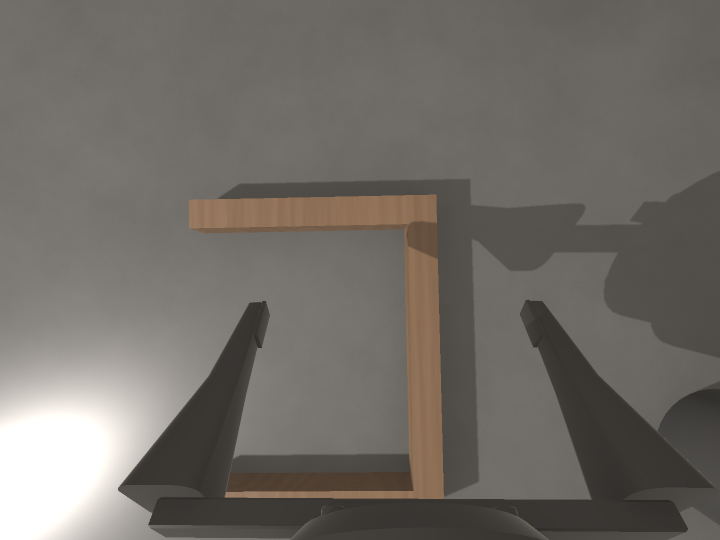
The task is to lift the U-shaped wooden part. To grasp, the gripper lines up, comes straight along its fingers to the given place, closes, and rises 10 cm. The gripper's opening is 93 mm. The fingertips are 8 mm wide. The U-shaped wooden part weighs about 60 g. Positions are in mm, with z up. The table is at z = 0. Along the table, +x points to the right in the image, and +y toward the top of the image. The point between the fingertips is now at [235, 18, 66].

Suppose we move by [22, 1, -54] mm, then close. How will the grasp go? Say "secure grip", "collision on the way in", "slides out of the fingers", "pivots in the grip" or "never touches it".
secure grip
